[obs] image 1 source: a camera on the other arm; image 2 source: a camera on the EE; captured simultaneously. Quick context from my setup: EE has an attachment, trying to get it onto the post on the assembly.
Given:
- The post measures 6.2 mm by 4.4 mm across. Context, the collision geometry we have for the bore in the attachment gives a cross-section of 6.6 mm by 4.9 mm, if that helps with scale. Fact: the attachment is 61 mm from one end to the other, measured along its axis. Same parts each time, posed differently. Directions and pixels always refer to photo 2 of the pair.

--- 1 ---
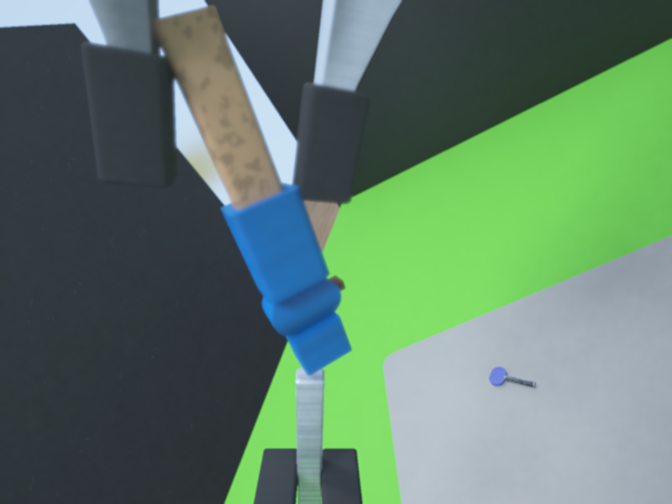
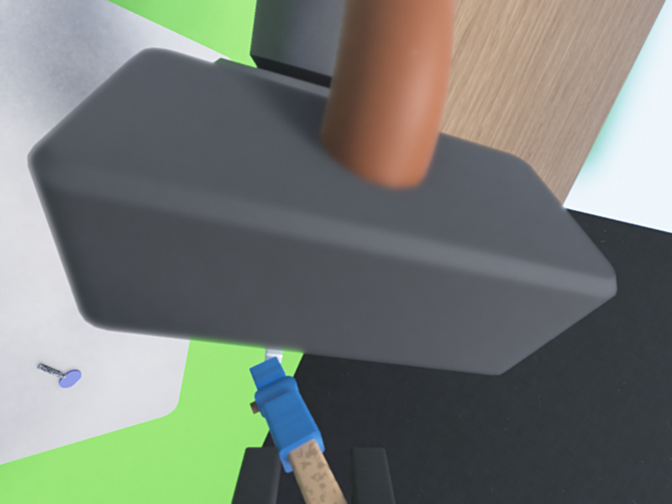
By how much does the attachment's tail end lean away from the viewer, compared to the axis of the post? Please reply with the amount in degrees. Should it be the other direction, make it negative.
3

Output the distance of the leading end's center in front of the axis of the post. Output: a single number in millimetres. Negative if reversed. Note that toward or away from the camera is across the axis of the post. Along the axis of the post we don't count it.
0.3

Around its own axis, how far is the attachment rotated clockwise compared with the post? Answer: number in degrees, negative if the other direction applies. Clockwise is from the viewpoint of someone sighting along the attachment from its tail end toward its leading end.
-25

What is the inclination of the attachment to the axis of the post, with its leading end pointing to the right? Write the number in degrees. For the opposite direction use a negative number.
-19

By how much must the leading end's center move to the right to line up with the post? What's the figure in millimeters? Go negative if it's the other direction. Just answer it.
2.6

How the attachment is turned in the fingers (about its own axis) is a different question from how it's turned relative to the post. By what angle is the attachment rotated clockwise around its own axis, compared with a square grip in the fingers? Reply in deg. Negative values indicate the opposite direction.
-11
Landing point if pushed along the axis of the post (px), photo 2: x=266, y=359

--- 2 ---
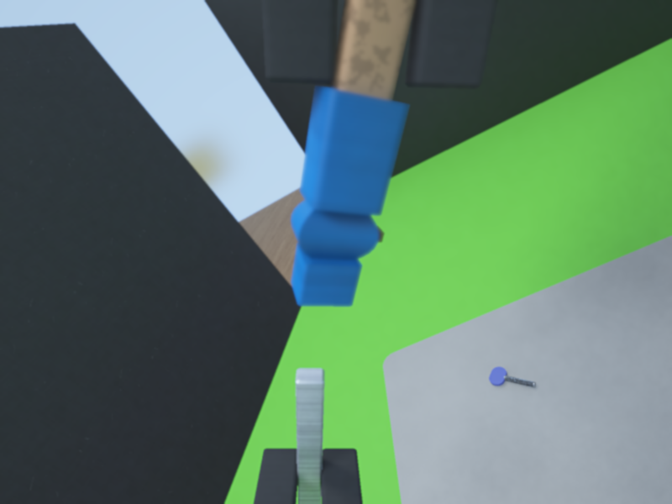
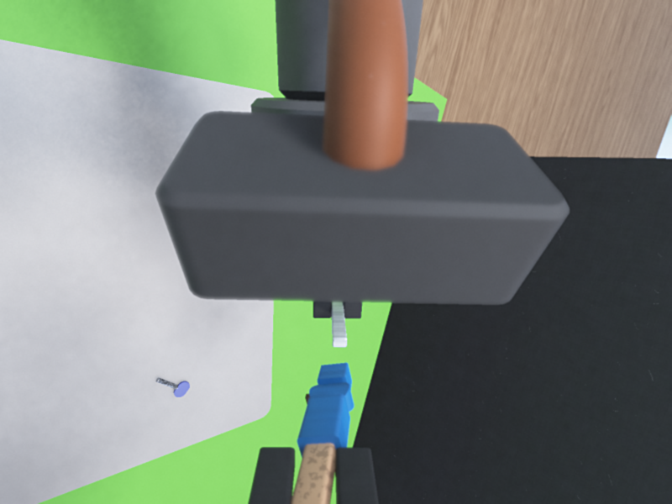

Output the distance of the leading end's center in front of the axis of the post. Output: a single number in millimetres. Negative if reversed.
0.3

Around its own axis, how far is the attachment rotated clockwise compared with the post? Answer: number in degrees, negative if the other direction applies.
-14

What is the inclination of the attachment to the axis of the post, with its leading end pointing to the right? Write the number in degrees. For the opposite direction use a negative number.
9

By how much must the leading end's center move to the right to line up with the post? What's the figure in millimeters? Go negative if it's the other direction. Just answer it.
1.9

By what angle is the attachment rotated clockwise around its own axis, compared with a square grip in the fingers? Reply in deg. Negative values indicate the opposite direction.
-14
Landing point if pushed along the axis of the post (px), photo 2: x=335, y=343

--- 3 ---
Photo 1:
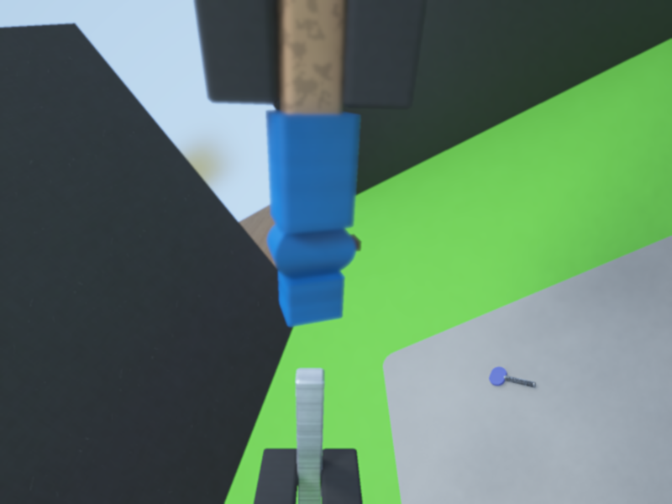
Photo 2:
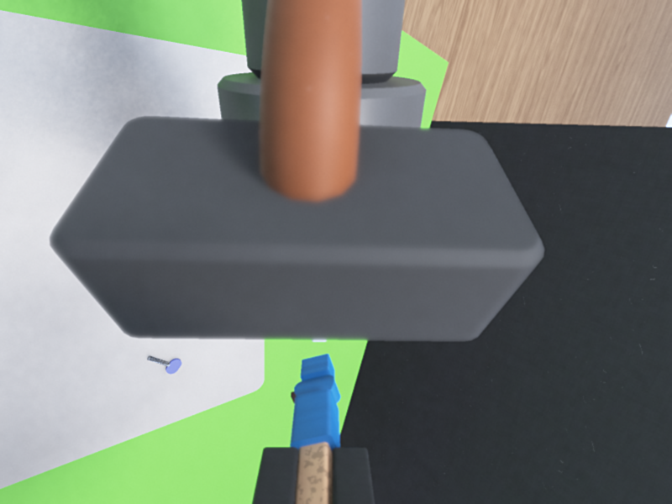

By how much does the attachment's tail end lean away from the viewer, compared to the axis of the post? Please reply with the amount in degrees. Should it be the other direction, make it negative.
0

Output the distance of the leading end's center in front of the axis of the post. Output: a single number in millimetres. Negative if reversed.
1.2

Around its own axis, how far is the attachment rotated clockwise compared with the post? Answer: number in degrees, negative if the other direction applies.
-17

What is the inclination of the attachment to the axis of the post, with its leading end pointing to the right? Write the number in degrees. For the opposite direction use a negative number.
0

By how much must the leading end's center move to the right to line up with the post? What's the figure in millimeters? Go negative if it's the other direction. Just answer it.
0.0

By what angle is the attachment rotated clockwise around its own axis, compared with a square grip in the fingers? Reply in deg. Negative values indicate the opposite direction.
-17
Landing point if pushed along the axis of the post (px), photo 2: x=319, y=335

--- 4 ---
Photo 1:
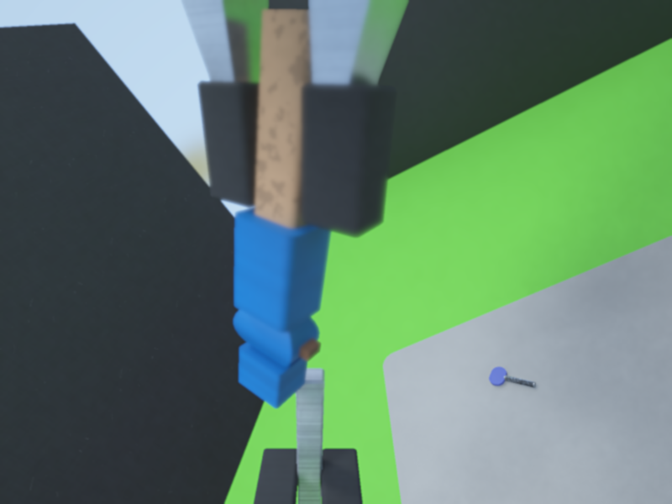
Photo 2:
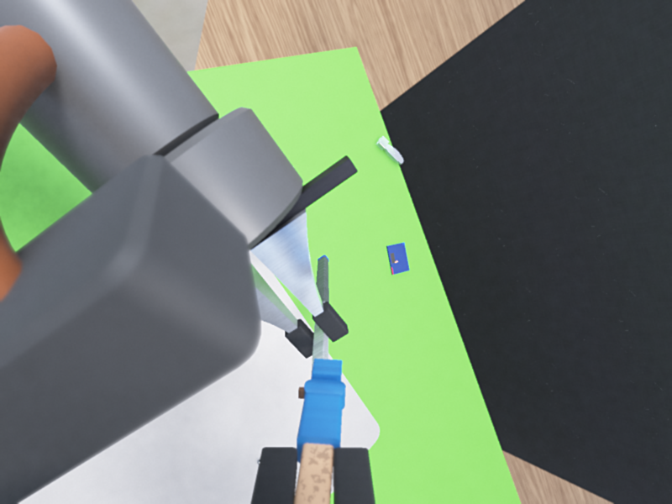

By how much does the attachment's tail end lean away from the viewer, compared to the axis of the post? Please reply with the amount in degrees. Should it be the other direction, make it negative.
3

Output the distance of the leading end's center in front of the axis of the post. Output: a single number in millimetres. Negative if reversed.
8.5

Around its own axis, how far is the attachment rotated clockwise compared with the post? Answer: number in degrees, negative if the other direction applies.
36

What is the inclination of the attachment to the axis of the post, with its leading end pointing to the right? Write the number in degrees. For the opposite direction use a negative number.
5

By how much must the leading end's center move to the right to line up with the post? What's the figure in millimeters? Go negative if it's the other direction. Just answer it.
-3.0

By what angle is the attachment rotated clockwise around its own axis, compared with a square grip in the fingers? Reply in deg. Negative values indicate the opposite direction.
0
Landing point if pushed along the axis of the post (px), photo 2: x=327, y=363

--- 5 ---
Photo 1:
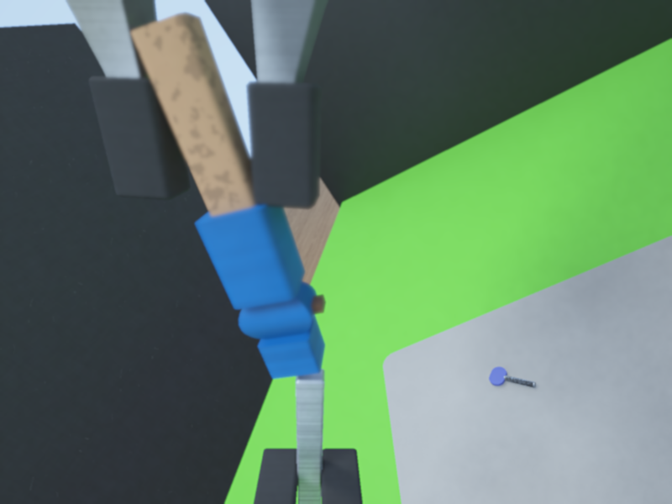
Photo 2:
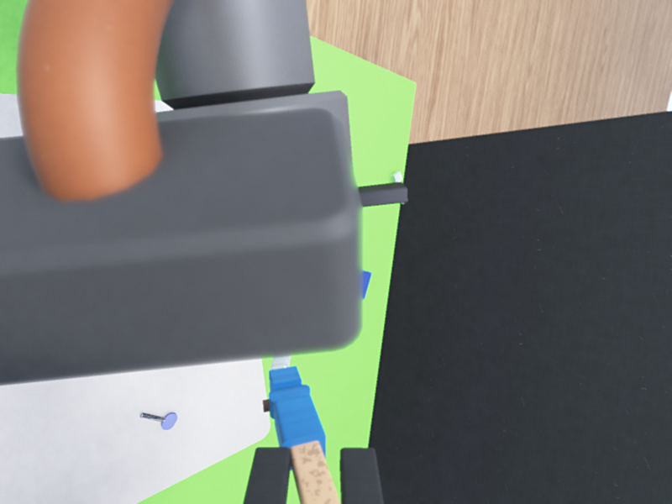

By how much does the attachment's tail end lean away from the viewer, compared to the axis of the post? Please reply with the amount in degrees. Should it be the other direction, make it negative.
-5

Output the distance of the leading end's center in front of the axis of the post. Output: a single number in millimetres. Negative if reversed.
1.3

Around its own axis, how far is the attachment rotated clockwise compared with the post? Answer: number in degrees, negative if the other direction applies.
7

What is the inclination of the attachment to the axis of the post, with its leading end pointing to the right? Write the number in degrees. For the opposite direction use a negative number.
-16

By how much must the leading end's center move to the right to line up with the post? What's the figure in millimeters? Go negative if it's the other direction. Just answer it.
-1.9

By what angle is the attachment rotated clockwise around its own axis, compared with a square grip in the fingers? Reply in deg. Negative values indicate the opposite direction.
-1
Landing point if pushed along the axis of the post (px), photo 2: x=284, y=370

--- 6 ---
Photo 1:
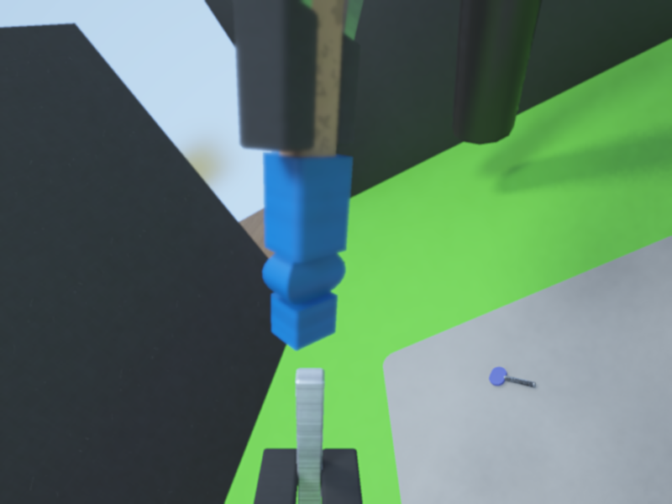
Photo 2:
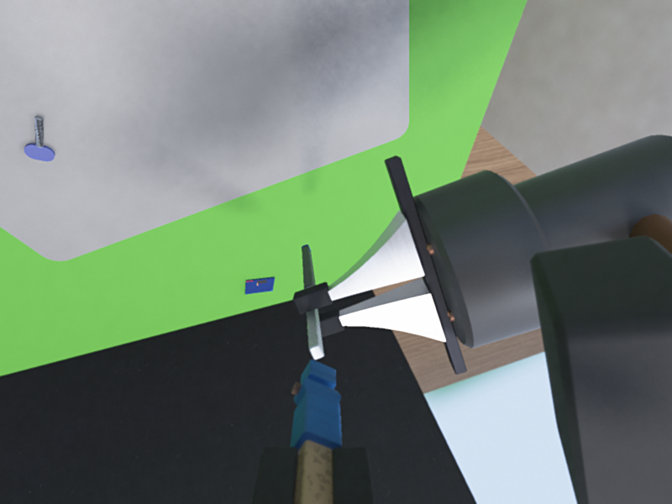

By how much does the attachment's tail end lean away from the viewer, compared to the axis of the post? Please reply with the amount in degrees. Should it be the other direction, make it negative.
0

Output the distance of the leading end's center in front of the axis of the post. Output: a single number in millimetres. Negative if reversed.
-1.5

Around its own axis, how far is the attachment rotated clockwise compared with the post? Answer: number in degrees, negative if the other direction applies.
-41

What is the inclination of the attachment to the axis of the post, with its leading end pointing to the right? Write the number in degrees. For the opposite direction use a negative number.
5

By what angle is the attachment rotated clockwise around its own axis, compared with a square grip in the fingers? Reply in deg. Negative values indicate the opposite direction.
27
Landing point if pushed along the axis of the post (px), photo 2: x=316, y=356
